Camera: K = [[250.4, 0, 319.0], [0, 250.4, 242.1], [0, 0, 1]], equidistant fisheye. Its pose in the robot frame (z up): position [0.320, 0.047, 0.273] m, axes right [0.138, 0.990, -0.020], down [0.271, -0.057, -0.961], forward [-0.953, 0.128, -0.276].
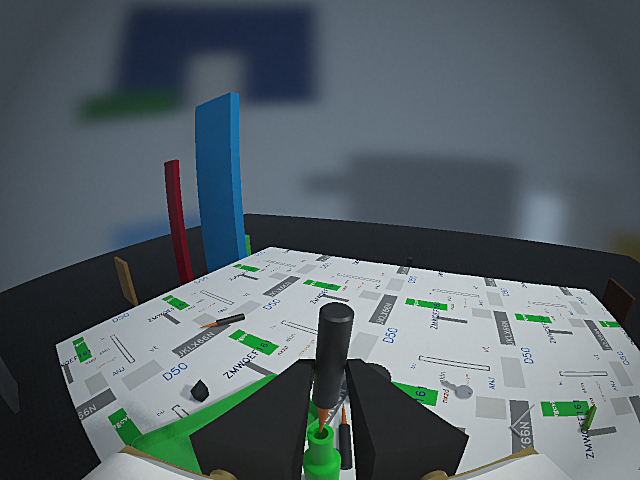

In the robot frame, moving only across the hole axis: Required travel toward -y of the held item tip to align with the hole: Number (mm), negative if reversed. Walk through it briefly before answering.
Move to the right ≈ 0.0 mm, along [0.11, 0.99, 0.00]
Move further from the camera ≈ 1.0 mm, along [-0.99, 0.11, 0.00]
y: 0.0 × 0.99 + 1.0 × 0.11 = 0.1 mm
Answer: -0.1
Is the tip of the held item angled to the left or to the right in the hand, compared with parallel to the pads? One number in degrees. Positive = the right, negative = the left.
-5
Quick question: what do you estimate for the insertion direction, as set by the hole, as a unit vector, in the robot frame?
[0.00, 0.00, -1.00]
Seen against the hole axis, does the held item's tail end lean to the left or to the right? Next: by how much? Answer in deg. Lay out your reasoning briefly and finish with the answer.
Tip at (320, 431)
50 mm back along its center line: (327, 382)
If it were straight, that would be at (318, 379)
The difference has a component of 9.2 px to the right
At about 2.12 px/mm, that's 9.2 / 2.12 = 4.3 mm
Its tail end leans asin(4.3 / 50) = 5° that way, so its tip points to the left
Answer: Right, 5°
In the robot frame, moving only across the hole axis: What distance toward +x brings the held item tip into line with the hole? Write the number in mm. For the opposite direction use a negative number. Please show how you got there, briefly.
Move to the right ≈ 0.0 mm, along [0.11, 0.99, 0.00]
Move further from the camera ≈ 1.0 mm, along [-0.99, 0.11, 0.00]
x: 0.0 × 0.11 + 1.0 × -0.99 = -1.0 mm
Answer: -1.0
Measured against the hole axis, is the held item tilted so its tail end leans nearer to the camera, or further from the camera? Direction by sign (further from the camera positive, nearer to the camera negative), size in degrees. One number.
-2
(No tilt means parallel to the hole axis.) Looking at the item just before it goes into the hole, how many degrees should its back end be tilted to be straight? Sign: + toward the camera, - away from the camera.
-2°
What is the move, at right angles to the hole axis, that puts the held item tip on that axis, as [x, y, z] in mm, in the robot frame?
[-0.9, 0.1, 0.0]
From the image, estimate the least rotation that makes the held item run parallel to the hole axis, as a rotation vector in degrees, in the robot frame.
[5, -2, 0]
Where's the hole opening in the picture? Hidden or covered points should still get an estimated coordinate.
(320, 433)
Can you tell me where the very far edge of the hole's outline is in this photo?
(320, 427)
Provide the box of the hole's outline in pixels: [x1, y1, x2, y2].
[312, 427, 328, 439]
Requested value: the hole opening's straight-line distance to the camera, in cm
16.9 cm
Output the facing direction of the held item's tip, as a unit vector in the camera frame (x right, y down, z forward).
[-0.07, 0.95, 0.30]
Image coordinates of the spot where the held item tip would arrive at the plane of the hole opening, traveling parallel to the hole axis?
(320, 434)
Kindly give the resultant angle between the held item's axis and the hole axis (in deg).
5°
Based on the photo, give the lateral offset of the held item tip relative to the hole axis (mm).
1.0 mm
